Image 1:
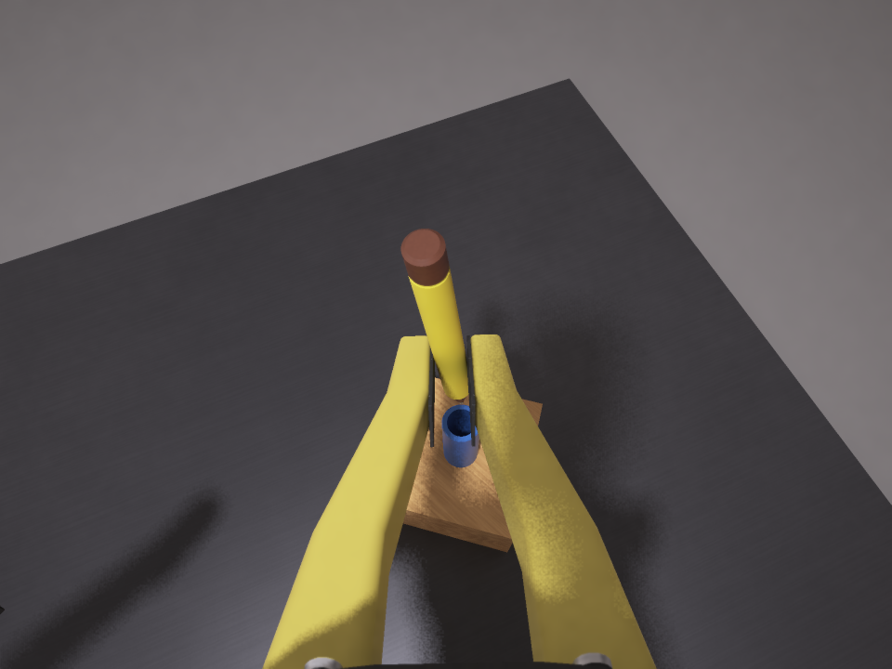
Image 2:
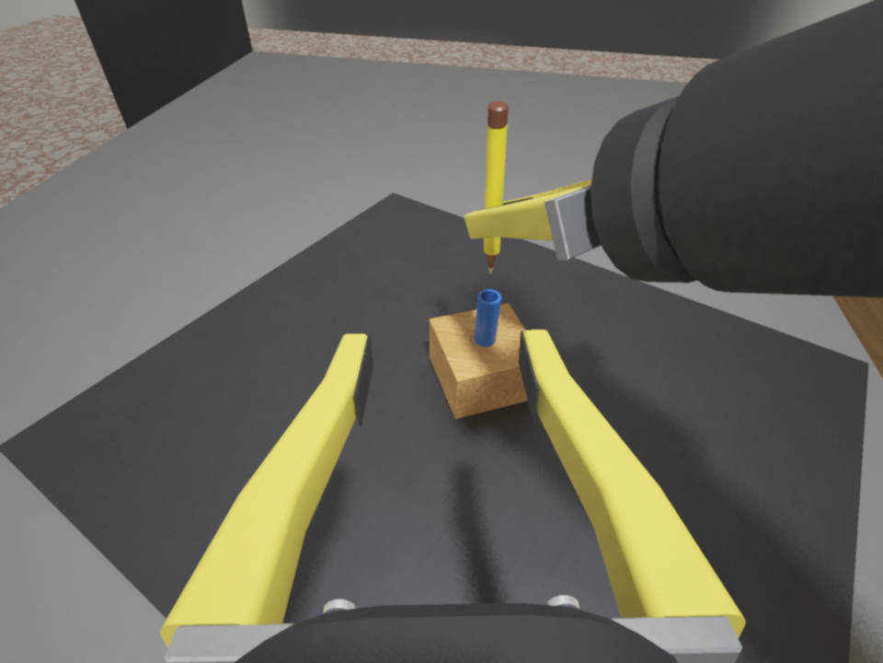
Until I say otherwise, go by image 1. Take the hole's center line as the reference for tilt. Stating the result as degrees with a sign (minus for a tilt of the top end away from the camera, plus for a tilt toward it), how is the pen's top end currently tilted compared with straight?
+2°
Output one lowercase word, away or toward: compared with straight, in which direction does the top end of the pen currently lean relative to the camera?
toward
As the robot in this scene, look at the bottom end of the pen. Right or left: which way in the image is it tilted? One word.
right
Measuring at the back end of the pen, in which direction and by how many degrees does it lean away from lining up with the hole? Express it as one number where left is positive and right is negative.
+5°
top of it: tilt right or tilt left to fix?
right
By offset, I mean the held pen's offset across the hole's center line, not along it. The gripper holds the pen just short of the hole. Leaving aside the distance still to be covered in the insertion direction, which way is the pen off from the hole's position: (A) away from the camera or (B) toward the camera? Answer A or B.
A
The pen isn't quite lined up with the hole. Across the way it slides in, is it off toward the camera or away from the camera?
away
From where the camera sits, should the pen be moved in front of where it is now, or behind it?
in front
